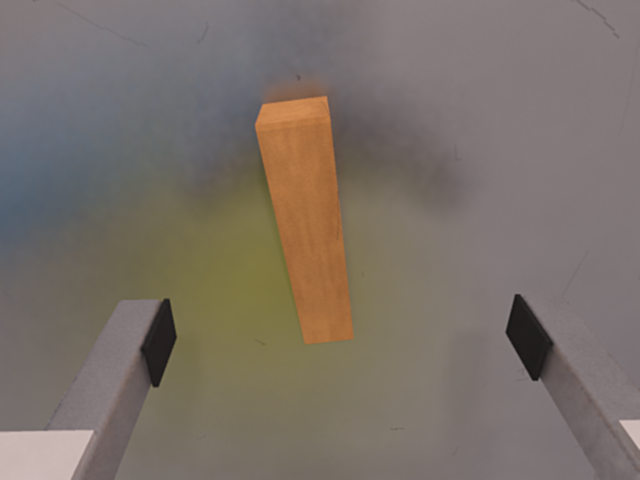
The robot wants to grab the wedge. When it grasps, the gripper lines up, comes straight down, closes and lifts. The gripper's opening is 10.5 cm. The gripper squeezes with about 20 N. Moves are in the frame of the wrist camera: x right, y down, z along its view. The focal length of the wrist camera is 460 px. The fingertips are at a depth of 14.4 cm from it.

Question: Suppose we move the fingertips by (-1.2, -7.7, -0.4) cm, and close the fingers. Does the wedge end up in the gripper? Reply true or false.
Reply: false
